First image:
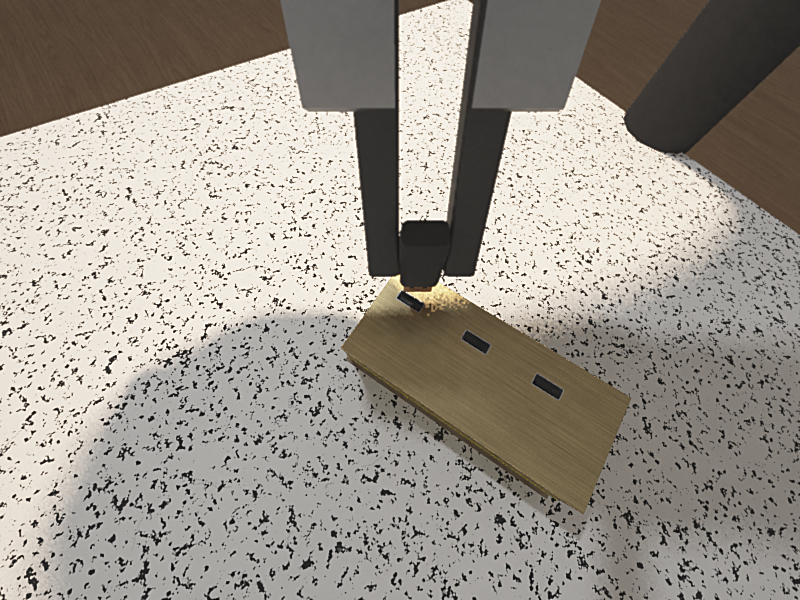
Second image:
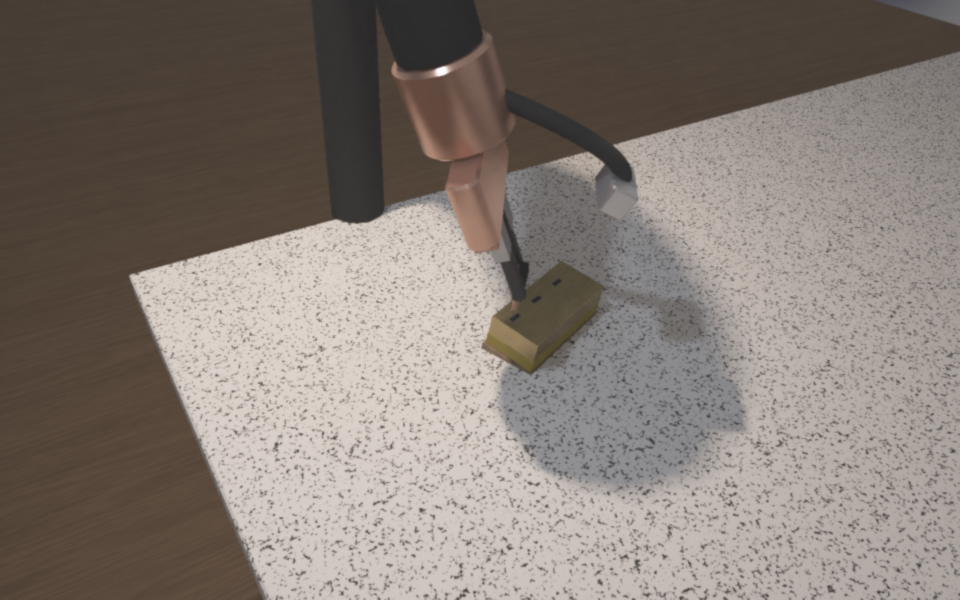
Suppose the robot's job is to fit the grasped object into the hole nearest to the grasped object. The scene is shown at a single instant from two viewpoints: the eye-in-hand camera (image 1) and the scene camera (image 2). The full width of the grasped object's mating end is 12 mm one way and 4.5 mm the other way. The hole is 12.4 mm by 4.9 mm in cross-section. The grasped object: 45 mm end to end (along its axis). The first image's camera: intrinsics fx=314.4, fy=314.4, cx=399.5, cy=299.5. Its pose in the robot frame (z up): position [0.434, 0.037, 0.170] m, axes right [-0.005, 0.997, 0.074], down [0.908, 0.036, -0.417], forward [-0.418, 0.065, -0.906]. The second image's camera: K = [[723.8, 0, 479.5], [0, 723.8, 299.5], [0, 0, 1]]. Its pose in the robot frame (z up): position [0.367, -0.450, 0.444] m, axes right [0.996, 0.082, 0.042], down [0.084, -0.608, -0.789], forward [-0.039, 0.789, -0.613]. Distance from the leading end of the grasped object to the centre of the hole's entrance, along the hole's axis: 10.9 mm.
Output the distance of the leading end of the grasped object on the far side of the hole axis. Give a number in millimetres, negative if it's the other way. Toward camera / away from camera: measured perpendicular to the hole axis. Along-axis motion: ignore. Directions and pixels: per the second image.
2.4

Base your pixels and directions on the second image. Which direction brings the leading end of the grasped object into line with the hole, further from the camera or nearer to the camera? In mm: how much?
nearer, 2.4 mm

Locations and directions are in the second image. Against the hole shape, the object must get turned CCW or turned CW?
CW

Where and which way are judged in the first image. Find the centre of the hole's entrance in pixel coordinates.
[410, 301]

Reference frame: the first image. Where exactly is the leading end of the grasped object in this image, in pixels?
[417, 287]

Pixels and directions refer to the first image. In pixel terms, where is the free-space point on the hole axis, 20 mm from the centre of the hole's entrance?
[411, 285]

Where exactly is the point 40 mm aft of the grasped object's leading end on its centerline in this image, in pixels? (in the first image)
[424, 241]

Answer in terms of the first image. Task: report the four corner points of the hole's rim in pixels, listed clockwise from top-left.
[402, 289], [424, 303], [418, 312], [396, 298]

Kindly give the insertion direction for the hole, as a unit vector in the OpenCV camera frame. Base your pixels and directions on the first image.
[0.00, 0.31, 0.95]

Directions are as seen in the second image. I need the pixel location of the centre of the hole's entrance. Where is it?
[514, 317]

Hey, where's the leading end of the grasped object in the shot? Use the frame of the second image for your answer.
[514, 305]

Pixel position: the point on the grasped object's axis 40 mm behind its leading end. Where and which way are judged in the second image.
[522, 271]

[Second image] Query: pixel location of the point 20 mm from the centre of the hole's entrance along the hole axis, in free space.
[519, 300]

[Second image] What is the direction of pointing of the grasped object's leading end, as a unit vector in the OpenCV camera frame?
[-0.15, 0.73, 0.67]

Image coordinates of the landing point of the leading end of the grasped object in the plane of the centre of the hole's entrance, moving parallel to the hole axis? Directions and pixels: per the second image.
[512, 314]

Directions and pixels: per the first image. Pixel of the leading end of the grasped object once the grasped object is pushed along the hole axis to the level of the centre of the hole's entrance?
[416, 295]
